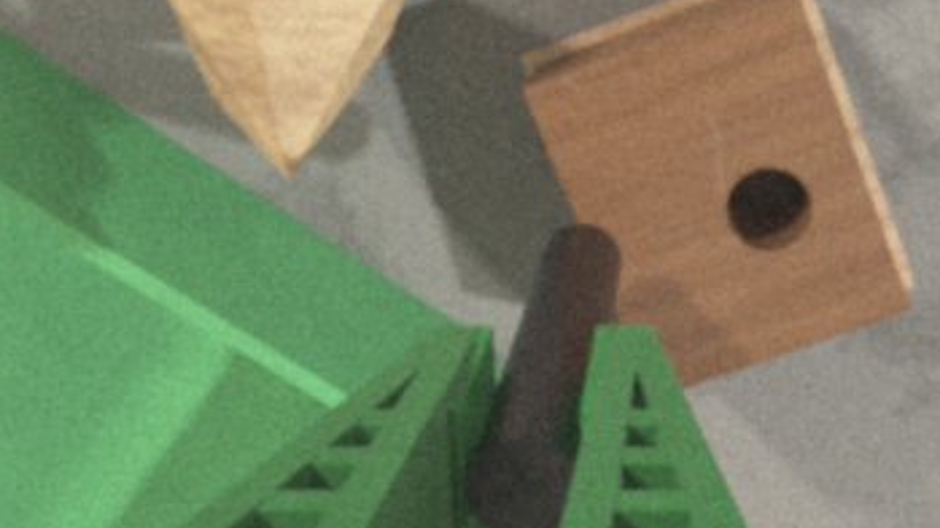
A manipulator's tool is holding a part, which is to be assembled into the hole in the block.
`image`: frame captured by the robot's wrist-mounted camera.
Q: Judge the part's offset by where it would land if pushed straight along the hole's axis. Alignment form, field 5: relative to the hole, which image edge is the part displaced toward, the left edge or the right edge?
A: Left edge

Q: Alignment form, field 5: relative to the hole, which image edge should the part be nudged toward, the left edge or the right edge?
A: Right edge

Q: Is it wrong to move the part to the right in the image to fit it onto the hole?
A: No

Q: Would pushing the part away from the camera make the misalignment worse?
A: Yes

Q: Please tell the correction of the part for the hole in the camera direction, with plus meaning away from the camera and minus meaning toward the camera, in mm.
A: -5.4 mm

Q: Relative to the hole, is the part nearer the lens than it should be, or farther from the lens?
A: Farther
